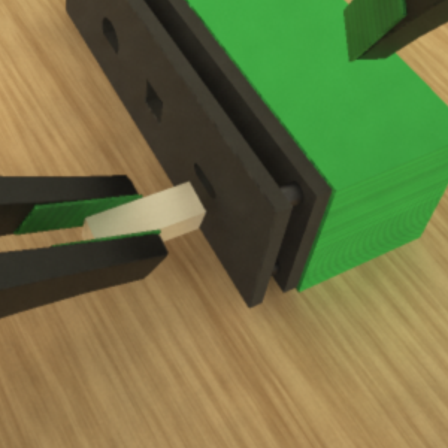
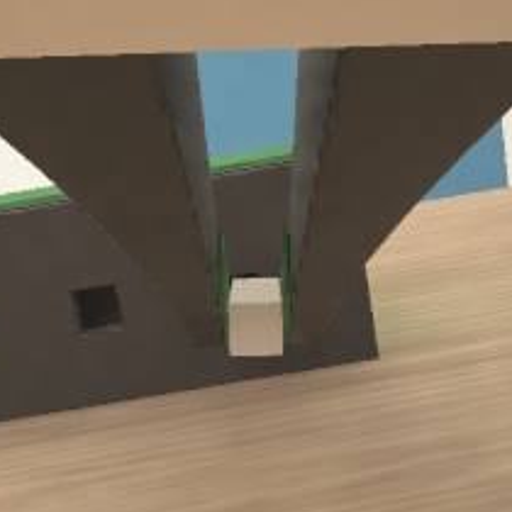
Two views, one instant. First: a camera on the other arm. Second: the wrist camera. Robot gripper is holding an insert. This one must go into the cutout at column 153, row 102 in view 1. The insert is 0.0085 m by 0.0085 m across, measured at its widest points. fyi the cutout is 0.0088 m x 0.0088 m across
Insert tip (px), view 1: (193, 205)
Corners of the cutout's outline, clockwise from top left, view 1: (147, 80), (162, 103), (160, 124), (145, 102)
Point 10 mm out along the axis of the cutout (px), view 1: (119, 114)
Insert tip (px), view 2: (256, 300)
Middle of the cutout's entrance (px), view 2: (96, 310)
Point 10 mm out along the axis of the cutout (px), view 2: (87, 322)
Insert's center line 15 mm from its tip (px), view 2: (256, 315)
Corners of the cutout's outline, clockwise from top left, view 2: (70, 292), (114, 284), (123, 327), (79, 335)
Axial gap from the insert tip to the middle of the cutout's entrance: 4.8 mm
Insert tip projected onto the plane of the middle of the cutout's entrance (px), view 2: (256, 295)
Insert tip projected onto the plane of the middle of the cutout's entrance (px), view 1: (211, 198)
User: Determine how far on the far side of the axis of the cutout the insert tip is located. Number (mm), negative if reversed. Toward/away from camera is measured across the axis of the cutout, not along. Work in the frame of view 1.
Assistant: -15.0
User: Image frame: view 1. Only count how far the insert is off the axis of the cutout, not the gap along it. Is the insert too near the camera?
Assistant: Yes
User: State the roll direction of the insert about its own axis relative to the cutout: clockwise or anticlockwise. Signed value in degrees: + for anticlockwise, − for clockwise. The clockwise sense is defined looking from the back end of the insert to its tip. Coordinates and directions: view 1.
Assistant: -8
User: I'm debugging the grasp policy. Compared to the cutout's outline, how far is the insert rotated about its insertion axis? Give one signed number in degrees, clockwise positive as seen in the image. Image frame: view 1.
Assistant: 8°
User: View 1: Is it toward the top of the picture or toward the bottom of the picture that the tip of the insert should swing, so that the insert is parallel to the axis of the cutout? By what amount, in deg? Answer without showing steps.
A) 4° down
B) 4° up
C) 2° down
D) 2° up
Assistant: D
